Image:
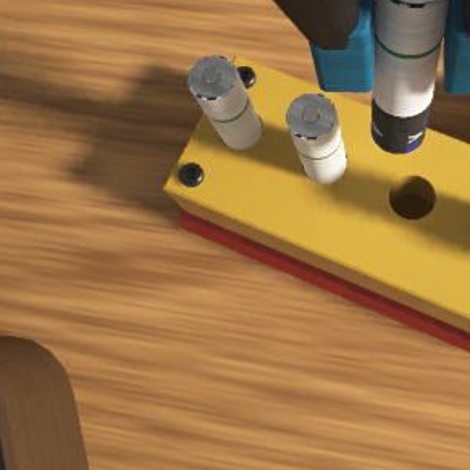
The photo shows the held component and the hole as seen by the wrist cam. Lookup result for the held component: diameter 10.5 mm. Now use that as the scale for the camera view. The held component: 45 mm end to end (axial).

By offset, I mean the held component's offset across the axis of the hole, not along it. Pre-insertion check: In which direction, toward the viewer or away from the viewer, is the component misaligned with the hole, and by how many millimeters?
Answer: Away from the viewer, 2.7 mm

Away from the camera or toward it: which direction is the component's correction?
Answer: Toward the camera.

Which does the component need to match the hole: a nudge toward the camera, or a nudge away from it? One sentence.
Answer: It needs a nudge toward the camera.

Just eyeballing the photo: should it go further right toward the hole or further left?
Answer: It should go further right.

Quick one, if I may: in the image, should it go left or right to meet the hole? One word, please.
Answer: right

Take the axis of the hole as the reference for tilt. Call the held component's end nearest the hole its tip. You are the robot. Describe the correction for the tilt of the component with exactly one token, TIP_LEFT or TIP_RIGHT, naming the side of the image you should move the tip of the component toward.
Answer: TIP_RIGHT

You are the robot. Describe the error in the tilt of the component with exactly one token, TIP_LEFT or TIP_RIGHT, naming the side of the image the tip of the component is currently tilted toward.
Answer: TIP_LEFT

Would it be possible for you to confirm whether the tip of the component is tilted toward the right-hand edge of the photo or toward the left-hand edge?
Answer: It is tilted toward the left-hand edge.

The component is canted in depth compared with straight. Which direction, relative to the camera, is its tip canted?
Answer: Toward the camera

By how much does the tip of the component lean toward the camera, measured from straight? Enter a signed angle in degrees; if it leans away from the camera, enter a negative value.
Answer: 7°

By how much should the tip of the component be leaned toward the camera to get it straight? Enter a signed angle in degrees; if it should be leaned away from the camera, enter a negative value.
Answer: -7°
